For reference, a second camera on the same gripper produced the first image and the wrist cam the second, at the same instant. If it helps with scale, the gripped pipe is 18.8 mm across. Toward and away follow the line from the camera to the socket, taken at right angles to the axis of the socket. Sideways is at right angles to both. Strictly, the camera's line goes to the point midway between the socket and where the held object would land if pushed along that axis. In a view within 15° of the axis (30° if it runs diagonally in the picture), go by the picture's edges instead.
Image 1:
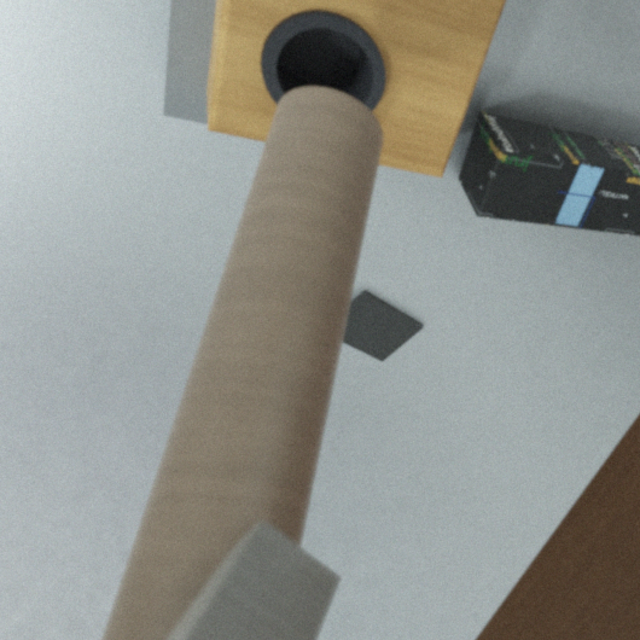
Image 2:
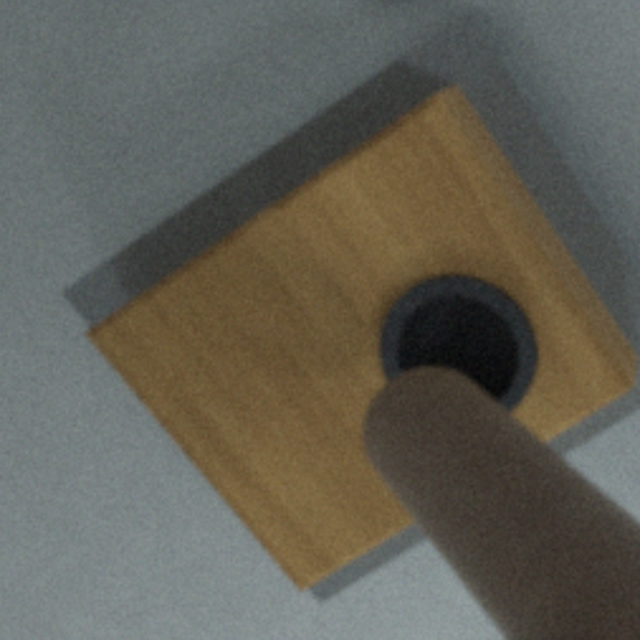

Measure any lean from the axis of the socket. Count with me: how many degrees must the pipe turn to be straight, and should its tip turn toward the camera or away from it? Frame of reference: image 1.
14 degrees, away from the camera.
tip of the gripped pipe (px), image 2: x=428, y=430
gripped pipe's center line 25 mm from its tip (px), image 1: x=302, y=236
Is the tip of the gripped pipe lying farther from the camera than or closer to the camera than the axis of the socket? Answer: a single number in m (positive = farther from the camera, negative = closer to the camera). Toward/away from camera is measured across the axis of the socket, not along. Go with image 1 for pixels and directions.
-0.0029
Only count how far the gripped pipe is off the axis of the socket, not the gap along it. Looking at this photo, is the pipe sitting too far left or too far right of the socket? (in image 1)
It's sitting too far left.
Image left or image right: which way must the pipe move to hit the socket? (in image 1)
Image right
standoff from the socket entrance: 0.0282 m
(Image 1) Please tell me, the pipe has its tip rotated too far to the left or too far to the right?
Too far to the right.
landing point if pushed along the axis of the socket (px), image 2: x=461, y=376
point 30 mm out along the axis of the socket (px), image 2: x=422, y=410
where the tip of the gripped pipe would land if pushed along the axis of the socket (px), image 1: x=312, y=63
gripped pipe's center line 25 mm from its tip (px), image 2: x=481, y=486
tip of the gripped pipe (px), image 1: x=331, y=128
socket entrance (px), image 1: x=326, y=75
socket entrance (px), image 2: x=458, y=354
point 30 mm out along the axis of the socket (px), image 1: x=347, y=144
